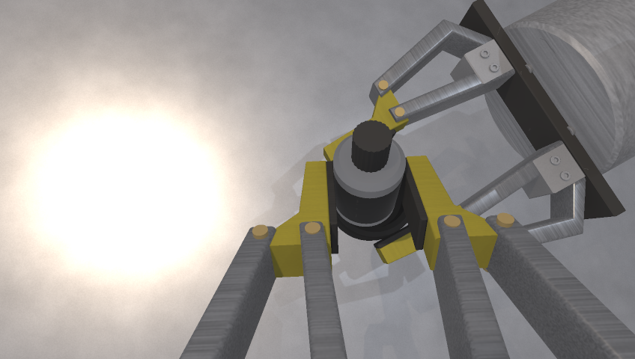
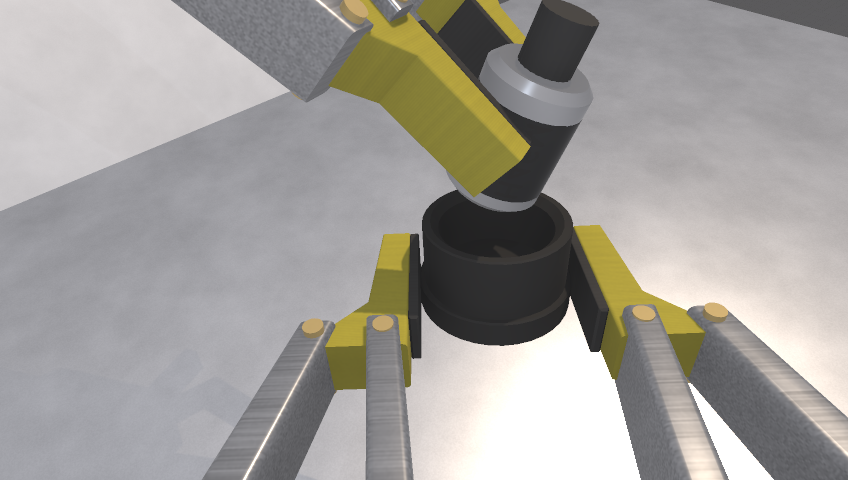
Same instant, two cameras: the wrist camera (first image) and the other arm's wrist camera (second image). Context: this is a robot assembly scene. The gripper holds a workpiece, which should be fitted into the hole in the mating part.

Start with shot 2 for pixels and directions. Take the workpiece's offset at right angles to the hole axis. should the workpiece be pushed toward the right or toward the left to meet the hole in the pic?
toward the right
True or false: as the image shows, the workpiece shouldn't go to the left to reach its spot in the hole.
True
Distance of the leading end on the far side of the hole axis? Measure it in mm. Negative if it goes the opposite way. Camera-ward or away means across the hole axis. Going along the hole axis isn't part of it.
6
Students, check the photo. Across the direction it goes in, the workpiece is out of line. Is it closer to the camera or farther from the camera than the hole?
Farther
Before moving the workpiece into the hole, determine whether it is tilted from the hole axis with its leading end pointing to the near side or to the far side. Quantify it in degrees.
Far side, 7 degrees
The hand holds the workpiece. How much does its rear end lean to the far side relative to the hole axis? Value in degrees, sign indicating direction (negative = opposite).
-7
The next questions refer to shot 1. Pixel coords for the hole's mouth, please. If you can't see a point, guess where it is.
(374, 192)
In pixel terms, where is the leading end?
(364, 200)
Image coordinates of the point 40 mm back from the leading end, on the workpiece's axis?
(371, 144)
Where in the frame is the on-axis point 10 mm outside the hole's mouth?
(377, 189)
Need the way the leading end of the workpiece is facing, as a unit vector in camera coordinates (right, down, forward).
[0.05, 0.50, 0.86]
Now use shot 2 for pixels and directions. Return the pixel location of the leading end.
(489, 184)
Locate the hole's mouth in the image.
(496, 218)
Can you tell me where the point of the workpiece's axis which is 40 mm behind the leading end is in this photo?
(560, 33)
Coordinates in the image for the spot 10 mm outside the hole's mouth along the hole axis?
(497, 183)
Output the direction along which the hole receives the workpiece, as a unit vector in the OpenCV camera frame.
[0.05, 0.83, 0.56]
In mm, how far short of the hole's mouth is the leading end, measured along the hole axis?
6 mm
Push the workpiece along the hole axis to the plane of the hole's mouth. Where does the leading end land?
(488, 205)
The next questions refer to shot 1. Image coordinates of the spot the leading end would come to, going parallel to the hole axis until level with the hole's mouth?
(362, 202)
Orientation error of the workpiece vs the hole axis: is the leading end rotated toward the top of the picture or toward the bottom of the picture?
Down
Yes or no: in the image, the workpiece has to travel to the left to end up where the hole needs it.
No
